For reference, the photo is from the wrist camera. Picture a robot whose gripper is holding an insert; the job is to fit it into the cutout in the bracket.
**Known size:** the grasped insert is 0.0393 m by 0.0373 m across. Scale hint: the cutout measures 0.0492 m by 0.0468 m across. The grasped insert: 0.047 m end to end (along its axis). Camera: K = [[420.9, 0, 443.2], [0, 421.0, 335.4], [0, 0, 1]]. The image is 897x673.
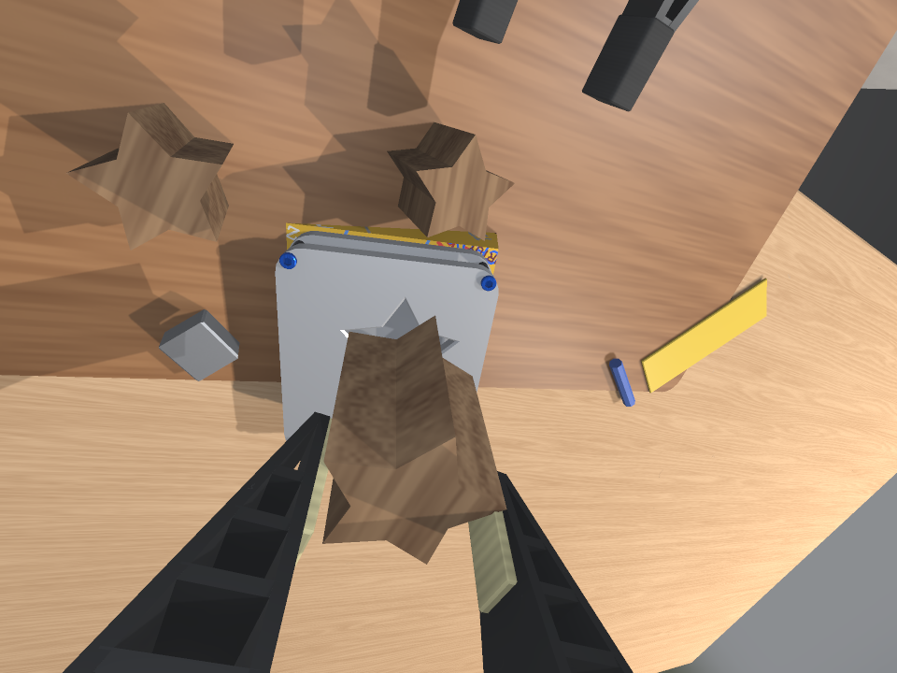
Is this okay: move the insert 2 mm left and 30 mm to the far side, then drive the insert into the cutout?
Not yet. Swing the insert's rear end 2° left, pivoting on its leading end. Turn it 19° counterclockwise, as seen from its rear end. Then make that move, and push it straight in.
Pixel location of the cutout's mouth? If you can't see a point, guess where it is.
(399, 352)
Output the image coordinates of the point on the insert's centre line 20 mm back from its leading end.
(406, 417)
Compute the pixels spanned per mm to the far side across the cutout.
1.9
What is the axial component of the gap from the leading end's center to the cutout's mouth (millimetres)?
59
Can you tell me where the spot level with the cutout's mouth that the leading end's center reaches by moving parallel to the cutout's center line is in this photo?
(408, 291)
